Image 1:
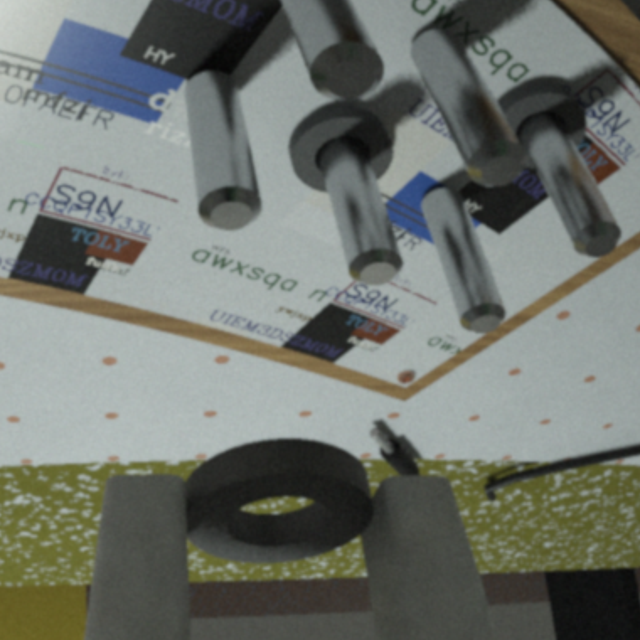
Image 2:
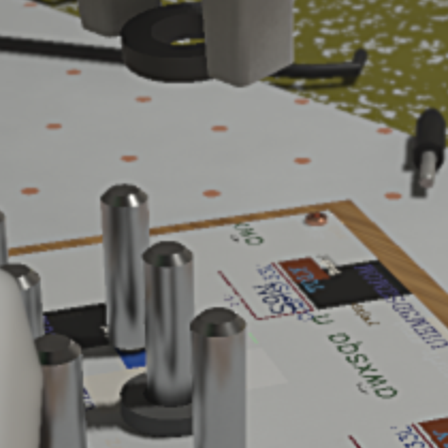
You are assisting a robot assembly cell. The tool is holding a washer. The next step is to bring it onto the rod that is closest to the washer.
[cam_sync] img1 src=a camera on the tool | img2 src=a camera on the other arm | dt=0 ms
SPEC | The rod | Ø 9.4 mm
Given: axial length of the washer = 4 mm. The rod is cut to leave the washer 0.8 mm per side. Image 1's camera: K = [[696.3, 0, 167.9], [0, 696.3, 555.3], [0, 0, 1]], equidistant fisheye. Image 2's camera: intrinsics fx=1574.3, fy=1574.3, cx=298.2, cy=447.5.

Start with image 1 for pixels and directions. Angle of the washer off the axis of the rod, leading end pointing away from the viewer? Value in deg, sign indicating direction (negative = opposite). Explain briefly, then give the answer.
If it were straight, the washer would be seen about 68° from end-on
It's seen about 60° from end-on
Its rear end leans 68 - 60 = 8° toward the viewer, so its leading end points away from the viewer
Answer: 8

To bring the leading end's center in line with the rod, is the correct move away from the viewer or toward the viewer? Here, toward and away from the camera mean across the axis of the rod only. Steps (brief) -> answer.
Image 1: leading end at (275, 489), rod at (231, 216)
Image 2: leading end at (189, 54), rod at (218, 315)
Let g be the gap along the axis, d the offset away from image 1's camera, and s the offset to the right in image 1
s ≈ 1.0 mm
In image 1 it looks 28.5 mm out along the axis: 0.71 g + 0.71 d = 28.5
In image 2 it looks -3.7 mm across the axis (right is positive): 0.57 d - 0.82 s = -3.7
Solving: g = 45.2 mm, d = -5.1 mm
Answer: Away

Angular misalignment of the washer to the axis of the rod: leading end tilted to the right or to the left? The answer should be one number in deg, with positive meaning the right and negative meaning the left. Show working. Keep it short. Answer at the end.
Leading end at (275, 489)
10 mm back along its center line: (284, 576)
If it were straight, that would be at (285, 580)
The difference has a component of 0.3 px to the left
At about 9.9 px/mm, that's 0.3 / 9.9 = 0.0 mm
Its rear end leans asin(0.0 / 10) = 0° that way
Answer: 0

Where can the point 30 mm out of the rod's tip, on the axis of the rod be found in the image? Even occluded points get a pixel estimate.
(254, 390)

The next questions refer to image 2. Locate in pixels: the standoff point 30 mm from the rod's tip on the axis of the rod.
(215, 144)

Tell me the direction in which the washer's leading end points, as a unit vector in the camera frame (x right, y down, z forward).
[0.05, 0.78, 0.62]

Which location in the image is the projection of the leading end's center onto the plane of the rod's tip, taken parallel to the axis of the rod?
(195, 325)

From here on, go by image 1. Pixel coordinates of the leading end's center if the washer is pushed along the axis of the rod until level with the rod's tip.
(234, 190)

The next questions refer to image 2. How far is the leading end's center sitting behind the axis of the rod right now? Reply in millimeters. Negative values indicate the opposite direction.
-3.6

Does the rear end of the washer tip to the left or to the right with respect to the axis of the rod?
Left

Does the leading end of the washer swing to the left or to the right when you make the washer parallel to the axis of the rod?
Left
